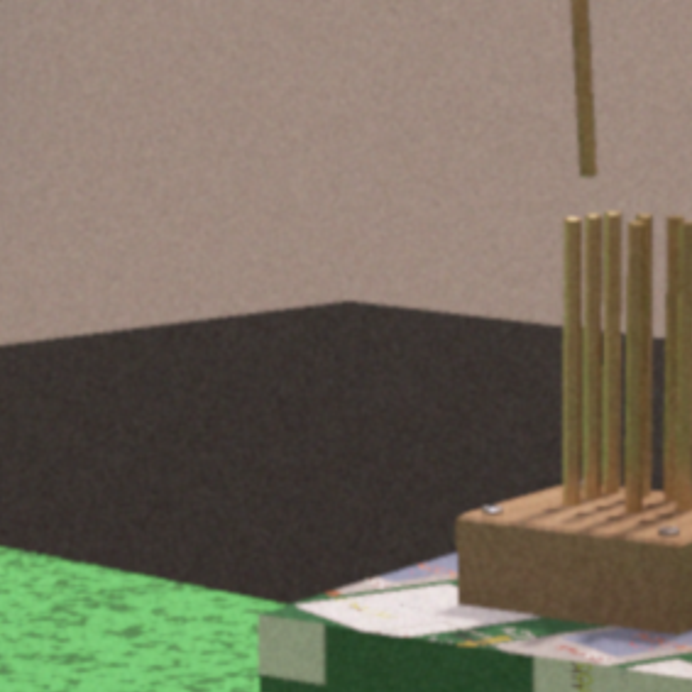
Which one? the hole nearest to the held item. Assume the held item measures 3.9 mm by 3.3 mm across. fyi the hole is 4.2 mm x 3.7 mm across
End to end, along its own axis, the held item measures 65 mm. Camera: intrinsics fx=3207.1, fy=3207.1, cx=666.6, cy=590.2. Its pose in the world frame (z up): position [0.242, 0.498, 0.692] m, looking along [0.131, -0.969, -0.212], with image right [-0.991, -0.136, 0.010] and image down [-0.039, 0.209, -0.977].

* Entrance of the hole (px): [582, 514]
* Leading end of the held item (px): [588, 176]
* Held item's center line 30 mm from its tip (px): [580, 27]
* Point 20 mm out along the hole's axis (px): [583, 419]
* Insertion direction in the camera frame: [-0.01, 0.98, 0.21]
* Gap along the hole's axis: 70.5 mm
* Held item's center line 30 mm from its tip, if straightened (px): [589, 27]
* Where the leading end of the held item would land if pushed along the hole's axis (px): [586, 516]

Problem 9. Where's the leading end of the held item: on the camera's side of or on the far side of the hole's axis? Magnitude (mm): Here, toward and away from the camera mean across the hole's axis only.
Unclear from this view: somewhere between 7.0 mm to the camera's side and 5.0 mm to the far side. I'd look again from closer, or from another side.

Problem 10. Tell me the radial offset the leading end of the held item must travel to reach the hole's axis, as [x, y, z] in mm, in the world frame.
[1.2, -1.9, 0.0]

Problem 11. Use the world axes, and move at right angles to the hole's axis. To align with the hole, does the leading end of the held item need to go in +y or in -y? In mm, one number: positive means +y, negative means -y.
-1.9

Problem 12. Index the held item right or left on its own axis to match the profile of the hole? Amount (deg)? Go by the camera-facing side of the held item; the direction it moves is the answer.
Hard to tell from this view: somewhere between 36° left and 24° right. A closer look or another angle would help.

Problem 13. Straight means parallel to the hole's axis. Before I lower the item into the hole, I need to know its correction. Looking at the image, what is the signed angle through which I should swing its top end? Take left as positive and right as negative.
-3°

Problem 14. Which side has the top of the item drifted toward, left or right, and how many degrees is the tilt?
Left, 3°

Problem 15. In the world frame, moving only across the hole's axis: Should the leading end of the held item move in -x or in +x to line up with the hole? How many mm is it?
+x, 1.2 mm

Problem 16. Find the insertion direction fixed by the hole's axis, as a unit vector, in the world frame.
[0.00, 0.00, -1.00]
